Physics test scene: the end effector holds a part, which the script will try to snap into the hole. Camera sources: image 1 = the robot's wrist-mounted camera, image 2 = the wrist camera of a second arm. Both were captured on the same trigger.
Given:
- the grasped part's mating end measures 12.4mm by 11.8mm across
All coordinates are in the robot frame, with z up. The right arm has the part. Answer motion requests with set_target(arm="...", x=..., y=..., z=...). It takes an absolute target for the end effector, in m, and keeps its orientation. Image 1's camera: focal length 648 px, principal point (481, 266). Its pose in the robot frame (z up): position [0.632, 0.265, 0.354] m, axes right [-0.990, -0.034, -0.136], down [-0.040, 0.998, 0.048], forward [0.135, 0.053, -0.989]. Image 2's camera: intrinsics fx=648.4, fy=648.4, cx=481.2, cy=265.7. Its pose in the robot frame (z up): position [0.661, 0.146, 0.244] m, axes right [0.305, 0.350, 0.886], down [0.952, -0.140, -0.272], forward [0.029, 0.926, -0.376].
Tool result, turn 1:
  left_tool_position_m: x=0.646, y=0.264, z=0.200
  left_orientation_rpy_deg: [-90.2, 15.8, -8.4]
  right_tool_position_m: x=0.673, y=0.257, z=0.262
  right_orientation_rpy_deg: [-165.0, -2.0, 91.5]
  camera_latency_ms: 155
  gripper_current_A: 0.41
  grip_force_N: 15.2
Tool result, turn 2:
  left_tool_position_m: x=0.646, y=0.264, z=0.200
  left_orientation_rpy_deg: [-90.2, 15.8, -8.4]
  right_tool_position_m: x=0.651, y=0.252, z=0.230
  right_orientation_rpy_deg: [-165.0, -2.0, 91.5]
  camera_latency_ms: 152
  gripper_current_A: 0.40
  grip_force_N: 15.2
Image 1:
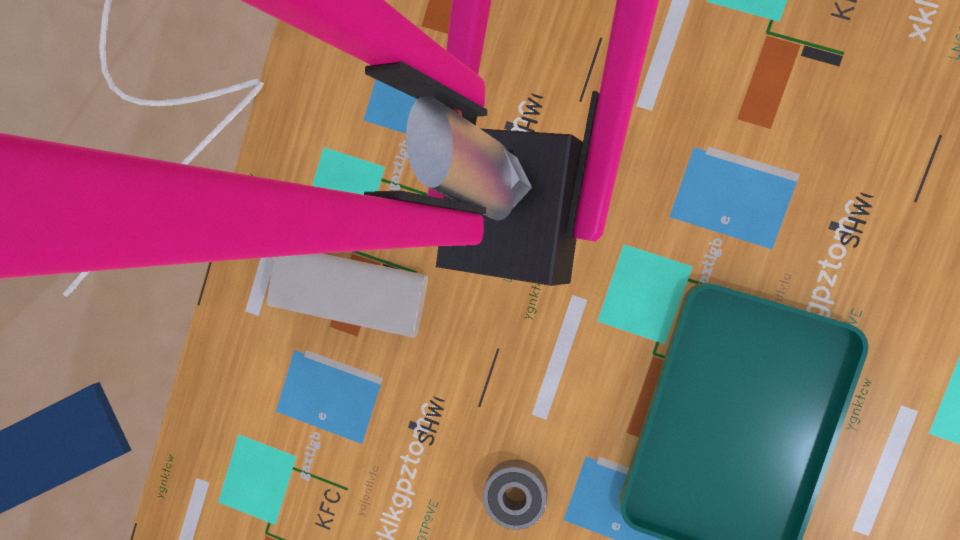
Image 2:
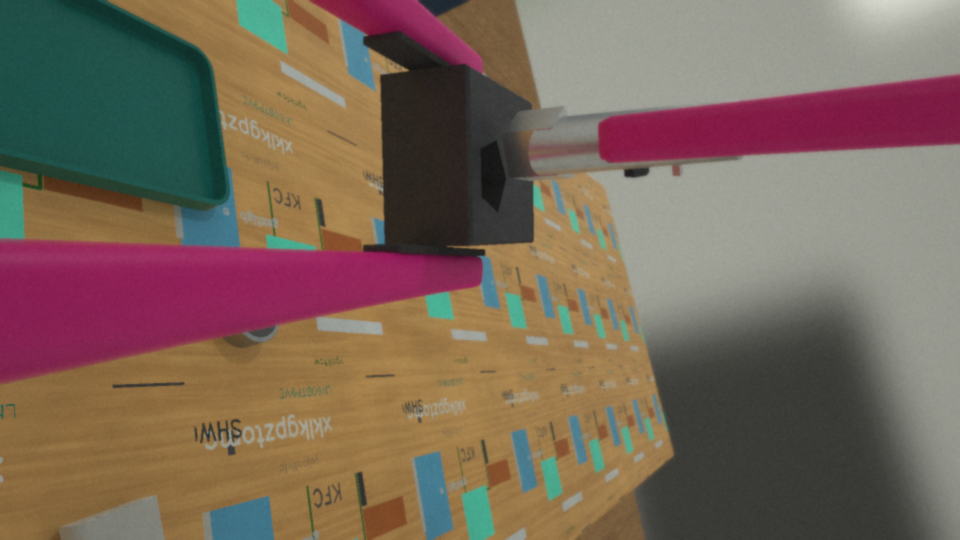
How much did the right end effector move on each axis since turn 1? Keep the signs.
x=-0.022, y=-0.005, z=-0.032

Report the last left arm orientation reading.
[-90.2, 15.8, -8.4]
